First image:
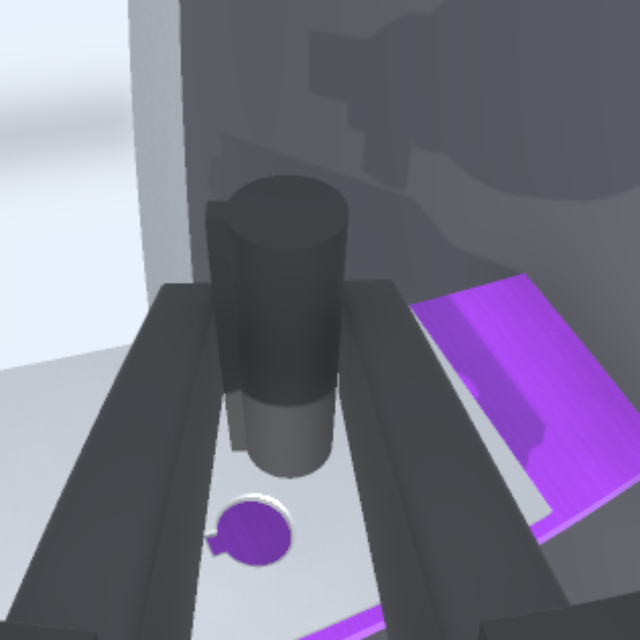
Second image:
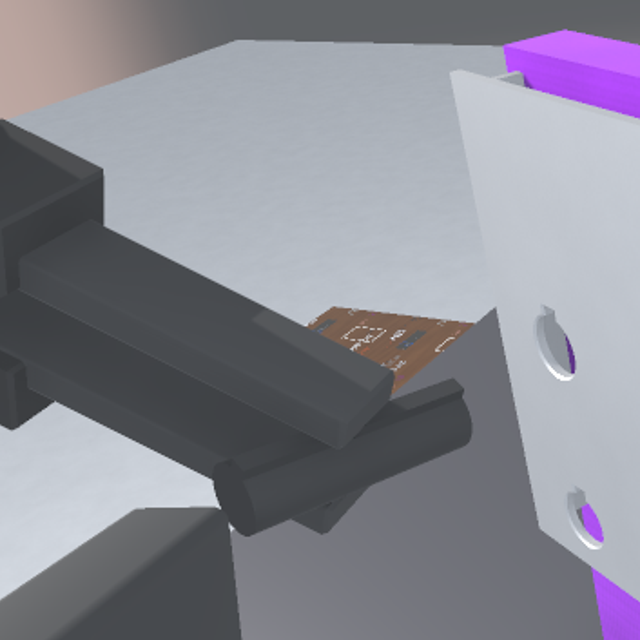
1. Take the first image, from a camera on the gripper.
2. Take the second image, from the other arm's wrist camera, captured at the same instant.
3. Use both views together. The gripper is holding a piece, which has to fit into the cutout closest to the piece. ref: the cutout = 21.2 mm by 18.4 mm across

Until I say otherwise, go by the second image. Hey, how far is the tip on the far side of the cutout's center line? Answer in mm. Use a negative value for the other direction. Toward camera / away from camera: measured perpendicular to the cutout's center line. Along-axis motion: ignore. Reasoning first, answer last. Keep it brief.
The second image: tip at (450, 415), cutout at (554, 347)
The first image: tip at (289, 441), cutout at (255, 529)
Let g be the gap along the axis, d the offset away from the second image's camera, and s the offset downward in the second image
s ≈ 4.9 mm
In the second image it looks 31.3 mm out along the axis: 0.89 g + 0.45 d = 31.3
In the first image it looks 0.1 mm across the axis (right is positive): 0.96 d + 0.27 s = 0.1
Solving: g = 35.8 mm, d = -1.3 mm
So: -1.3

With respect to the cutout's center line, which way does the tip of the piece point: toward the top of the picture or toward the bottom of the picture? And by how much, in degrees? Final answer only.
3 degrees down

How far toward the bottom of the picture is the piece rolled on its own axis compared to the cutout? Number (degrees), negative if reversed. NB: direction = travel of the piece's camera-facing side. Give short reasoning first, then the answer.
Across its tip, its midline runs from (430, 394) to (470, 437)
Matched to the cutout, that would run from (429, 405) to (471, 425)
So it's rolled about 24° toward the bottom of the picture
So: 24

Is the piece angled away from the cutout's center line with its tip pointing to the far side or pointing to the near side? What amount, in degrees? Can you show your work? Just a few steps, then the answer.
If it were straight, the piece would be seen about 69° from end-on
It's seen about 58° from end-on
Its tail end leans 69 - 58 = 11° to the near side, so its tip points to the far side
So: 11 degrees to the far side

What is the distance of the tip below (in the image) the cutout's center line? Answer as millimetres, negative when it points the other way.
4.9

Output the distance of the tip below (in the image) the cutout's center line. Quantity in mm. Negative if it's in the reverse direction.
4.9
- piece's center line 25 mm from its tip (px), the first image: (288, 362)
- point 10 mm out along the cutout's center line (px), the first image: (261, 513)
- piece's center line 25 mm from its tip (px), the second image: (365, 448)
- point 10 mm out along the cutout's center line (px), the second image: (523, 361)
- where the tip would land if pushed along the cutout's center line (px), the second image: (563, 363)
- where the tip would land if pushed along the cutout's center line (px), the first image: (262, 512)
